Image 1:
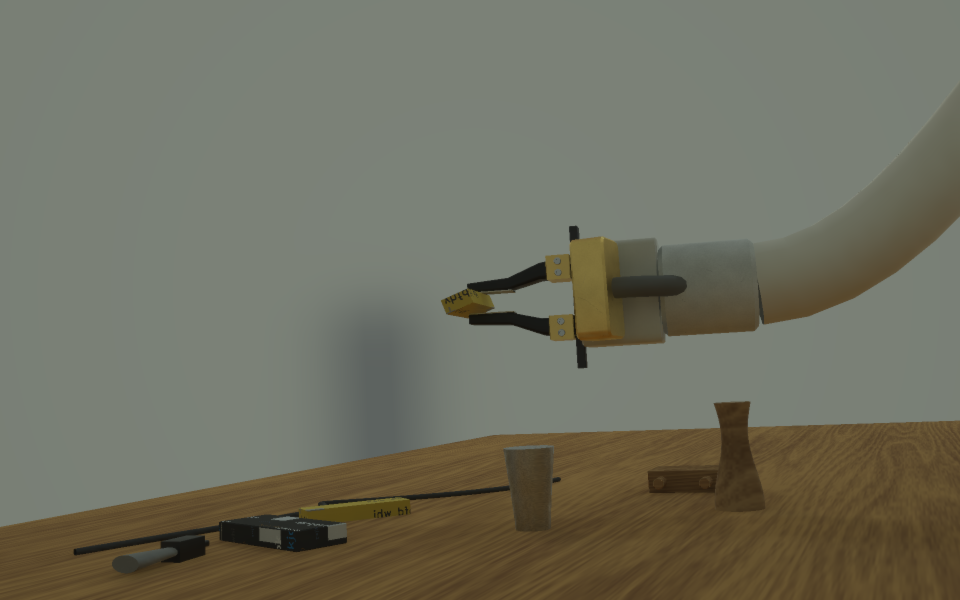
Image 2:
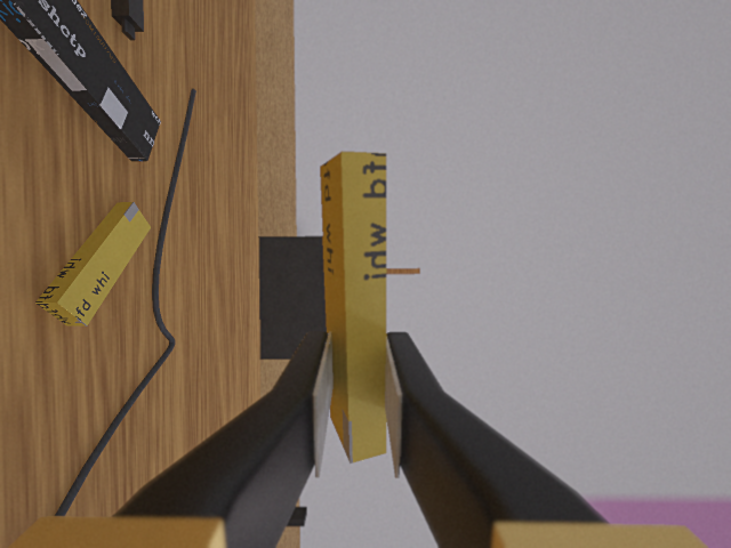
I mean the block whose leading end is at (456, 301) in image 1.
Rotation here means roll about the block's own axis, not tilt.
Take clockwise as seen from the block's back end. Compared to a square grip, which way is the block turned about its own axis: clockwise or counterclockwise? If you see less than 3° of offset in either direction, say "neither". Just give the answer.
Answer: Clockwise
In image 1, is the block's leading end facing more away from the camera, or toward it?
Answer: Toward
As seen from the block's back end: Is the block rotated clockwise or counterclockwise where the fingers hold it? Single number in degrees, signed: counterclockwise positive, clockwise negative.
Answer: -20
